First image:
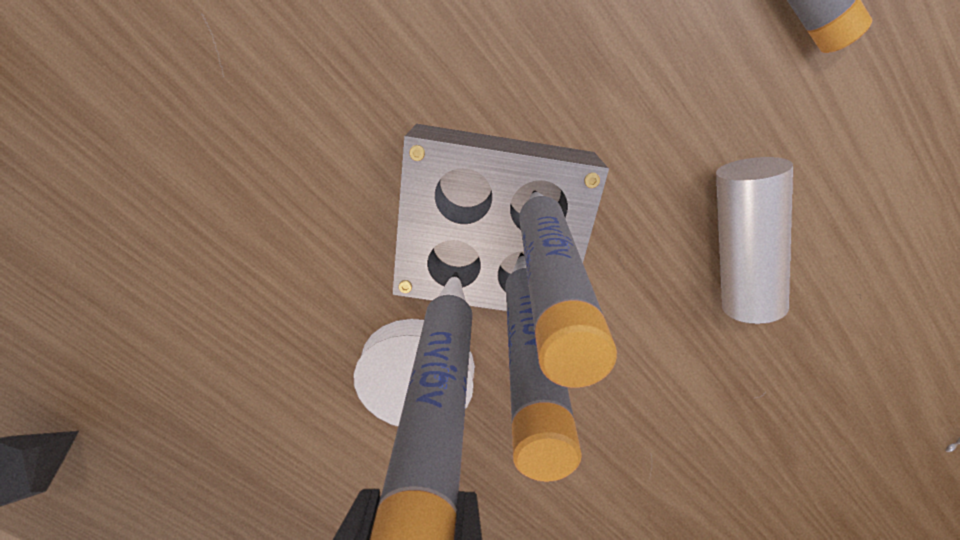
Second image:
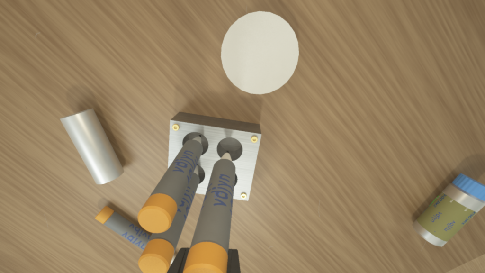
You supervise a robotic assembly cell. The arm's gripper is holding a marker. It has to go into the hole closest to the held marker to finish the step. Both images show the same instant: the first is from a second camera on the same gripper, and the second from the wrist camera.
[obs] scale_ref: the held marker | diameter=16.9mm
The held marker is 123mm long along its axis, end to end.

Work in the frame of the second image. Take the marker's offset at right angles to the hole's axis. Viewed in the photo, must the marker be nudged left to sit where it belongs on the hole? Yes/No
No
